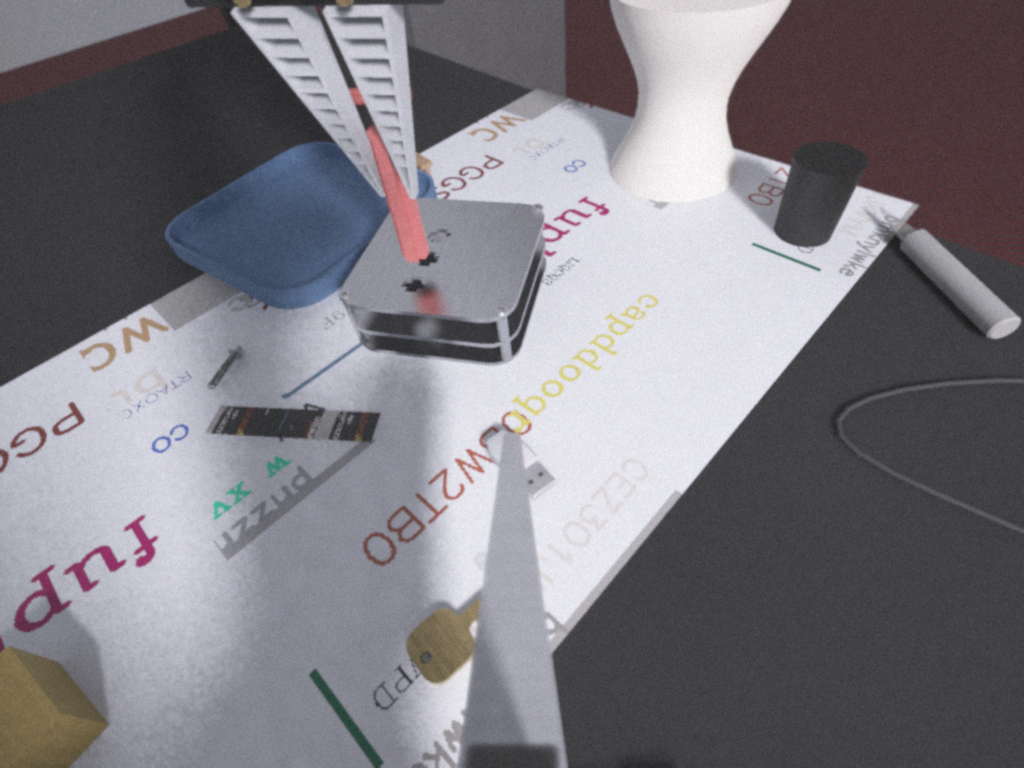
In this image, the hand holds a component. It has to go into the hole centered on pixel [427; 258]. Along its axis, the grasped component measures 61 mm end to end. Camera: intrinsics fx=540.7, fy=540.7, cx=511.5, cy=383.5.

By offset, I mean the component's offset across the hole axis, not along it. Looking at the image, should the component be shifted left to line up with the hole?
No

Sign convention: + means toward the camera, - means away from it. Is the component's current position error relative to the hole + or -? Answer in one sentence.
The error is +.
